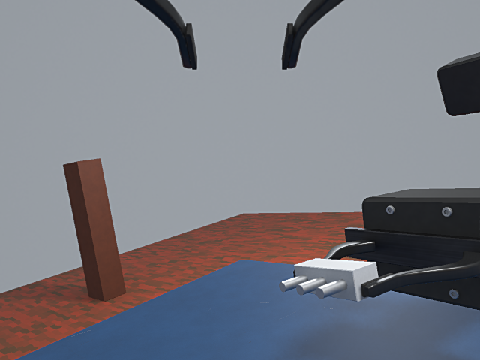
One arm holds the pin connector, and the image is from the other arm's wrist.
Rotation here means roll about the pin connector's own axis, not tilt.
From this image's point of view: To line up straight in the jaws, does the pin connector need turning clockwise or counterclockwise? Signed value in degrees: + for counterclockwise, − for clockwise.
-5
